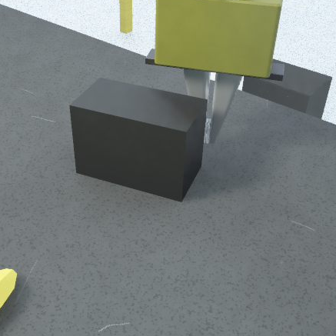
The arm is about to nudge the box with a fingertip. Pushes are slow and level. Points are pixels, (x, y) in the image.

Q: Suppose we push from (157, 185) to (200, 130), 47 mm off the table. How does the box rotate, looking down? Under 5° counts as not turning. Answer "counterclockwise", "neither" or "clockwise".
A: counterclockwise

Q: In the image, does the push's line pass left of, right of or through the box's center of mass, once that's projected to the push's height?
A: Right of it

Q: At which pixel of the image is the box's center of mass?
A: (139, 137)

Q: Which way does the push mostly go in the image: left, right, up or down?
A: up
